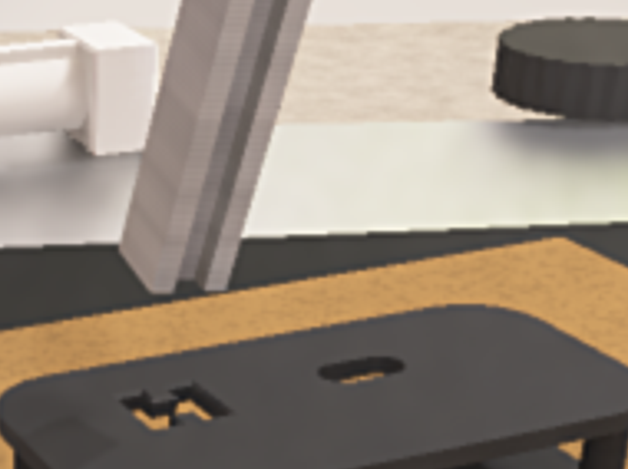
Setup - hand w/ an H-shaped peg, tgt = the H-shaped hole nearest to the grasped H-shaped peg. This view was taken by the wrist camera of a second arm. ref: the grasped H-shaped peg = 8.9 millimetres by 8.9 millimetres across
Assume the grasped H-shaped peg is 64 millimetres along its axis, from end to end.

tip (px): x=170, y=273
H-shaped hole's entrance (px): x=173, y=404
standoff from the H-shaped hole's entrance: 14.5 mm
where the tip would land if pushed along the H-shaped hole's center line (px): x=165, y=397
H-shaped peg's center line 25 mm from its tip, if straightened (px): x=179, y=34

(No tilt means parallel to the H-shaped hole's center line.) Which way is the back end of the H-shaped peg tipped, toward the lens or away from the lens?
Toward the lens

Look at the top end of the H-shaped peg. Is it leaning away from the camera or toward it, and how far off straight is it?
Toward the camera, 8 degrees

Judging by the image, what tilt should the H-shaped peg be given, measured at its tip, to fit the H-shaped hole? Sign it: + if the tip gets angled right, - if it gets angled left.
12°

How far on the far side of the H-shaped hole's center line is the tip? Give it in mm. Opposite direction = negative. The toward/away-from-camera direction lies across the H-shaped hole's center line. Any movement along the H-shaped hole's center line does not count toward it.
1.7
